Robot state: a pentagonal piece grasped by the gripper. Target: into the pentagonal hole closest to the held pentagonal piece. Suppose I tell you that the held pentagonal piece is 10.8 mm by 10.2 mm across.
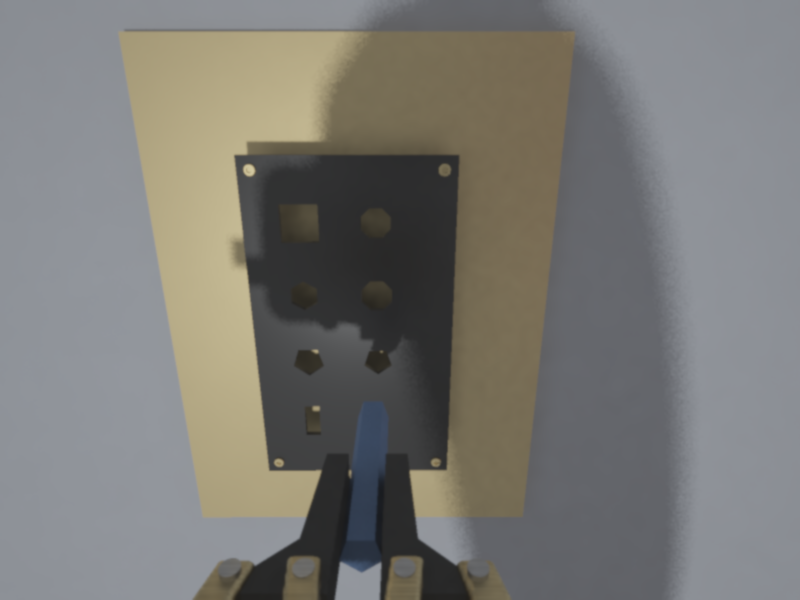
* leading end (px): (373, 412)
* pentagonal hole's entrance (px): (377, 361)
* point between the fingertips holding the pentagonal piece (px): (367, 472)
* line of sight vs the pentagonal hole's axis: 27°
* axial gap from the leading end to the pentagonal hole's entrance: 40.1 mm
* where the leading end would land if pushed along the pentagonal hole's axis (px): (377, 361)
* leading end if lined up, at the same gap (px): (373, 412)
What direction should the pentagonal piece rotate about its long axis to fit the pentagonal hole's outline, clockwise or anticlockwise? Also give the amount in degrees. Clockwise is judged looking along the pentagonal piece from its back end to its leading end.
0°
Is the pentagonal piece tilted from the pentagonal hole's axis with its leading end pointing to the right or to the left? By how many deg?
0°
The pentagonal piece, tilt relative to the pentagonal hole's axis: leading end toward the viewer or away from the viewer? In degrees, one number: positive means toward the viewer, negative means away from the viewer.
0
